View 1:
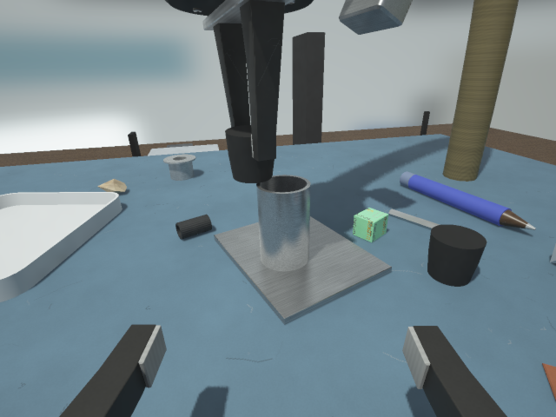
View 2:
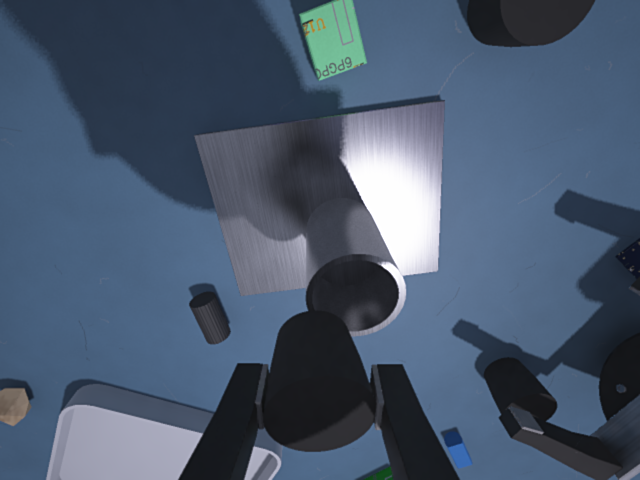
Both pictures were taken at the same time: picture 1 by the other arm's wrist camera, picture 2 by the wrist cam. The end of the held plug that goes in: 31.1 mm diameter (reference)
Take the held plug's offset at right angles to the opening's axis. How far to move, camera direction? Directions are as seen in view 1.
8.7 mm toward the camera.
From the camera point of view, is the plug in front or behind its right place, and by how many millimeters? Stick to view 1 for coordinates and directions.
Behind, 8.7 mm
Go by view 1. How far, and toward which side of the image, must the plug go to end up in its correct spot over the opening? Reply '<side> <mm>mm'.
right 20.7mm
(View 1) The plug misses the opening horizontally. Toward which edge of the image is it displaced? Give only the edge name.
left
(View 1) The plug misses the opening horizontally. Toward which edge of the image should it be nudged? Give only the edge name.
right
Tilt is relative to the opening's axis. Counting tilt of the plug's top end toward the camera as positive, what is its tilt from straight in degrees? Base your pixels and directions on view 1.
3°
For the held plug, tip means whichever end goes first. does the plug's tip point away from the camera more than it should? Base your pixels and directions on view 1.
yes
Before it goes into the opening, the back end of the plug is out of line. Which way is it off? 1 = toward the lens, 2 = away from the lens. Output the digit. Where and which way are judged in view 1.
1
